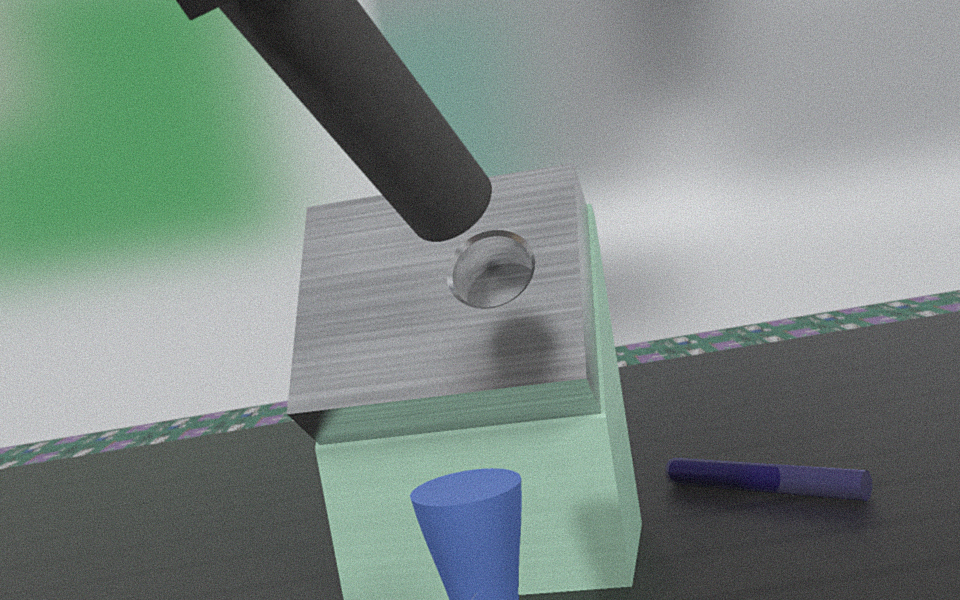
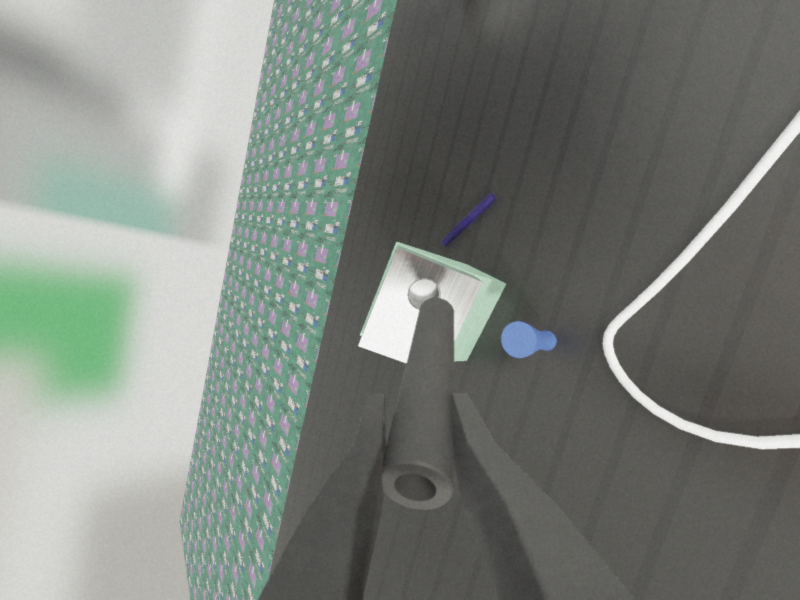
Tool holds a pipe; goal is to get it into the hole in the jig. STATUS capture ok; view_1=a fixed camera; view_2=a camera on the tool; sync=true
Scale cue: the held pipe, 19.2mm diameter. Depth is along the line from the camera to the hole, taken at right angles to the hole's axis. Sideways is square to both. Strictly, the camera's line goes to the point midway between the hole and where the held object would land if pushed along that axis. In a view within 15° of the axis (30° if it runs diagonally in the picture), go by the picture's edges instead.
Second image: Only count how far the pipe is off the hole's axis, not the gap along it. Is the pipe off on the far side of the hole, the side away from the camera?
Yes
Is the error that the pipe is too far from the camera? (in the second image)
Yes
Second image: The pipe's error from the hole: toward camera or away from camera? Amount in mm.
Away from camera, 2.6 mm.
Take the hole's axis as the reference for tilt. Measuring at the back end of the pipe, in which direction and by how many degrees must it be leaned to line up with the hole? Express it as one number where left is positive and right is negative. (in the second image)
-13°
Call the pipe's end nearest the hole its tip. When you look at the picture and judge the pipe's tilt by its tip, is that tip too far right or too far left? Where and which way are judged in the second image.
The tip is too far right.
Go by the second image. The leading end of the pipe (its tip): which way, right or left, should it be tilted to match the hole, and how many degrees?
Left, 13°
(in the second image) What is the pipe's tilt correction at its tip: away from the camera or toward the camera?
The tip needs 5° away from the camera.
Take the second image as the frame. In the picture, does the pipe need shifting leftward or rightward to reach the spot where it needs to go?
It needs shifting leftward.
